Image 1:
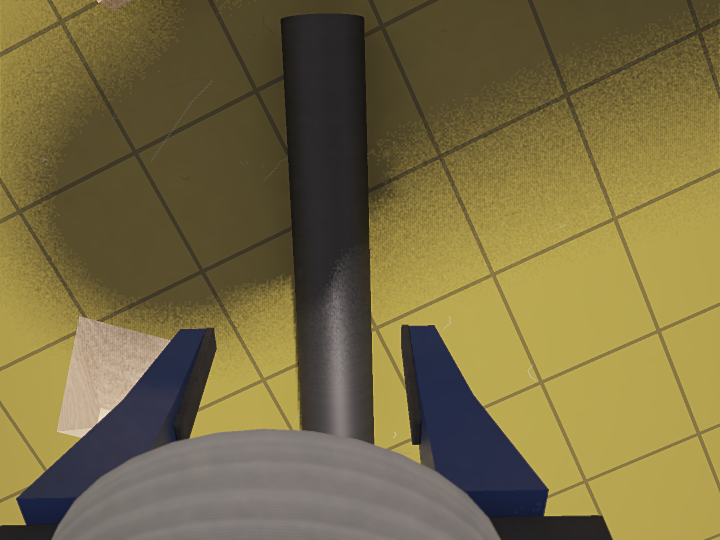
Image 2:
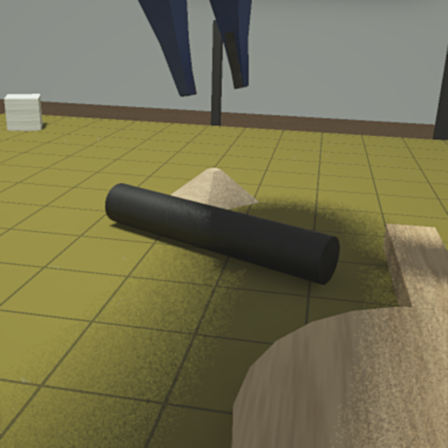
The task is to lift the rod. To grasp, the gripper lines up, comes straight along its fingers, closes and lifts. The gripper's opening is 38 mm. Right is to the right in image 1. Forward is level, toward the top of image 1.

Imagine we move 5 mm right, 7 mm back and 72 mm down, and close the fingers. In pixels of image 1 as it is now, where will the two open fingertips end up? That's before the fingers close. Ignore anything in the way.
(280, 279) and (400, 277)

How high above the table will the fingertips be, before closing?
12 mm

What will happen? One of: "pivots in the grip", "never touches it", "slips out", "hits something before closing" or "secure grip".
secure grip
